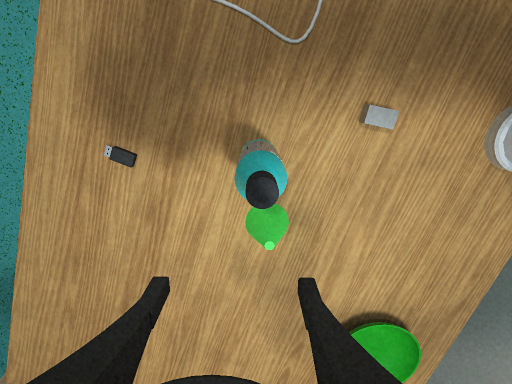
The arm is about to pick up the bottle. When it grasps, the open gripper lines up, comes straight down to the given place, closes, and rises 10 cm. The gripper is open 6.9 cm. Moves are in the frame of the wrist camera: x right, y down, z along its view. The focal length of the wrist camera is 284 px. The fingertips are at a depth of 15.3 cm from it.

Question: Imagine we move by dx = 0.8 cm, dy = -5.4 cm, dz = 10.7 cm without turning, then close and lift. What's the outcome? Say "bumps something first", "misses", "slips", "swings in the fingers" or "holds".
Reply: holds

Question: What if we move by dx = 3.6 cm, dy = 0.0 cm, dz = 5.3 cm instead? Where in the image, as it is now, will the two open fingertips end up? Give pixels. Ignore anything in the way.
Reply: (241, 260) and (336, 261)

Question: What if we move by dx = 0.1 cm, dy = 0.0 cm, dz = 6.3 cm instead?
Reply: (196, 257) and (287, 258)
